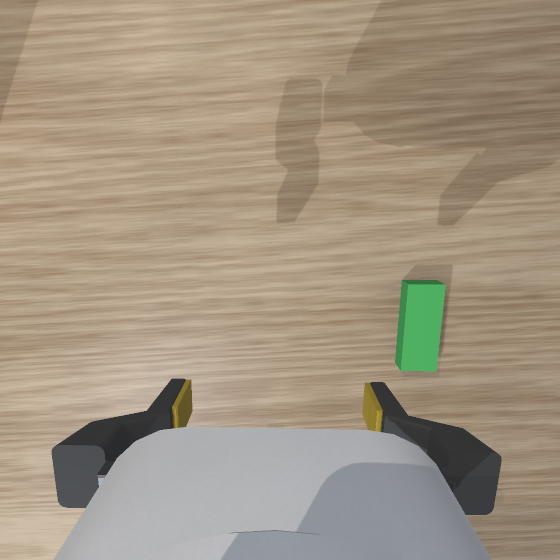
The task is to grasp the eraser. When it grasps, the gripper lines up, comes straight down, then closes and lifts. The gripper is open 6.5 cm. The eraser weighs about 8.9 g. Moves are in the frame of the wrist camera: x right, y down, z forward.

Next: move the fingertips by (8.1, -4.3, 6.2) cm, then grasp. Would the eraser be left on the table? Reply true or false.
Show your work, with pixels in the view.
Open fingertips: (368, 282) and (487, 284)
Their height above the table: 0.7 cm
Way in: clear.
The fingers overlap it by 0.4 cm from their tips.
Width at the pads: 1.9 cm
Once gripped, the pads press on it head-on.
Weight: about 8.9 g
Center of mass: (419, 325), 2.3 cm horizontally from the middle of where it's gripped
The pads can hold that.
Answer: false

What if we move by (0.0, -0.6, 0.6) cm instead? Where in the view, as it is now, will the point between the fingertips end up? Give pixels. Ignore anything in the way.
(277, 376)

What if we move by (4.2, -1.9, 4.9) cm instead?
(361, 328)

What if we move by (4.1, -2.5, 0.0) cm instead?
(385, 331)

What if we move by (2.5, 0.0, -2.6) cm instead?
(358, 422)

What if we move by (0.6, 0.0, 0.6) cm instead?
(293, 392)

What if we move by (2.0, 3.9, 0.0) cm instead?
(329, 500)

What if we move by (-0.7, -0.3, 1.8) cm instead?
(261, 375)
